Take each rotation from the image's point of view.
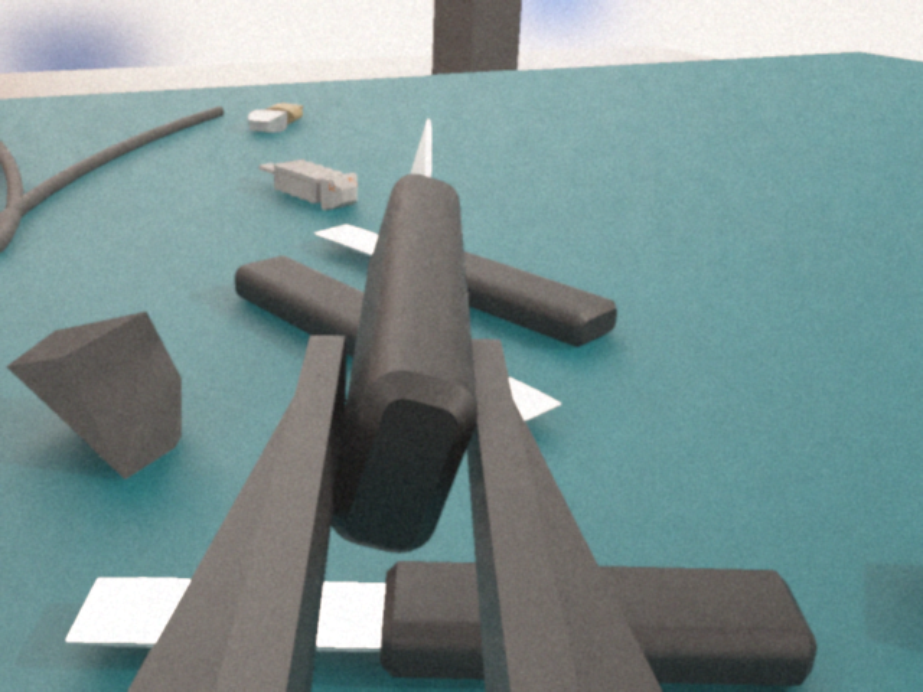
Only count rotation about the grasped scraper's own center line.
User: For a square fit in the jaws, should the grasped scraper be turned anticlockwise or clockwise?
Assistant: anticlockwise

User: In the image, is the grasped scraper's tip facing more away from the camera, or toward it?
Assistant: away
